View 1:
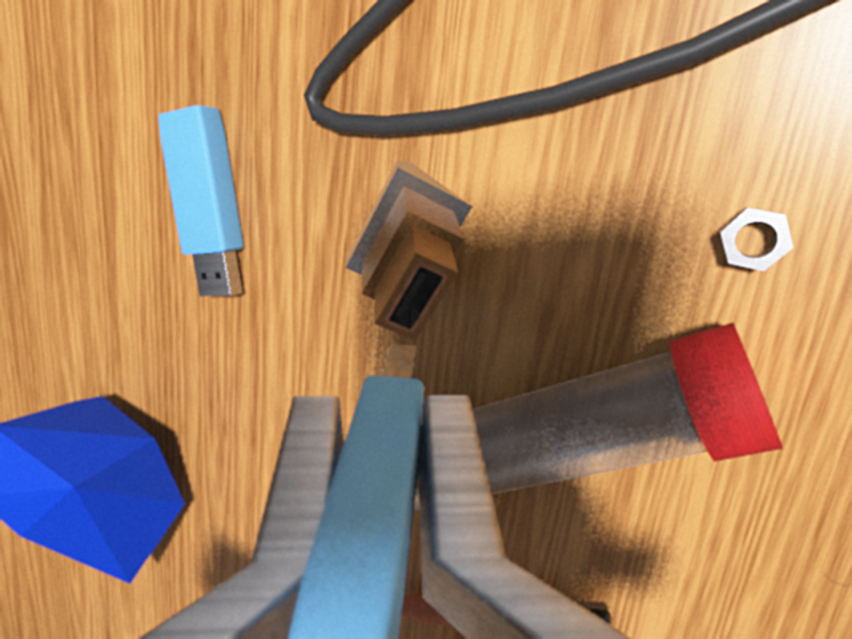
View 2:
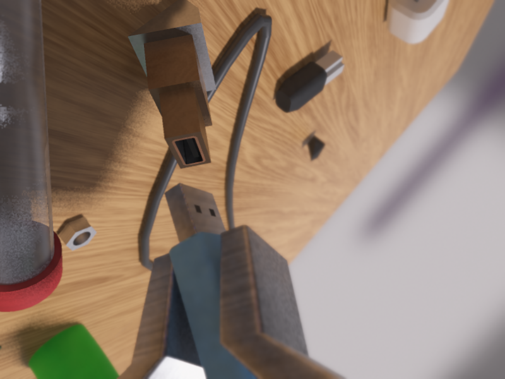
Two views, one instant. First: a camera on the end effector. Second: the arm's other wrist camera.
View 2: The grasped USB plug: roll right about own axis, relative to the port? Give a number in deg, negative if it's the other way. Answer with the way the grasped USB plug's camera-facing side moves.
-26

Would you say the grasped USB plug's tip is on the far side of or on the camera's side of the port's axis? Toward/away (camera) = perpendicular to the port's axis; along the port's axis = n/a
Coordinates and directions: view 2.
Camera's side

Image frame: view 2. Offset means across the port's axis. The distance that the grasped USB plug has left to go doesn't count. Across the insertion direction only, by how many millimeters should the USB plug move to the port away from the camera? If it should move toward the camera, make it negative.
+6.9 mm

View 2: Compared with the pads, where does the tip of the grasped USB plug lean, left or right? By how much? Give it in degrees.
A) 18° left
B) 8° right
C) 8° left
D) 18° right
C

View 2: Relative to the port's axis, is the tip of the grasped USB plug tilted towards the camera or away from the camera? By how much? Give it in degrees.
2° away

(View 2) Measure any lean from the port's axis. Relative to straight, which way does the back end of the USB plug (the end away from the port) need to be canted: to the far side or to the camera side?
Far side
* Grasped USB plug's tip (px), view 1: [402, 375]
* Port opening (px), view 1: [415, 298]
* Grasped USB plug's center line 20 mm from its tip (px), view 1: [385, 460]
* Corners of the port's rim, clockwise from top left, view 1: [420, 265], [444, 276], [411, 329], [387, 320]
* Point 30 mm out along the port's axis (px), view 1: [429, 410]
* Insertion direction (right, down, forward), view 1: [-0.08, -0.52, 0.85]
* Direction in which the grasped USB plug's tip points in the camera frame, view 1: [0.07, -0.46, 0.89]
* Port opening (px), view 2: [189, 151]
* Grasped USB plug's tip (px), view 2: [189, 192]
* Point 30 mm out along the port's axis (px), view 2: [207, 270]
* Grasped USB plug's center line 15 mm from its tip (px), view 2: [210, 256]
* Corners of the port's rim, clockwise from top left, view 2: [174, 141], [194, 137], [203, 161], [185, 164]
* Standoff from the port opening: 14.1 mm
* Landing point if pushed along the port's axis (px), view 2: [181, 137]
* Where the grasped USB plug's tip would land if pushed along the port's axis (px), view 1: [399, 329]
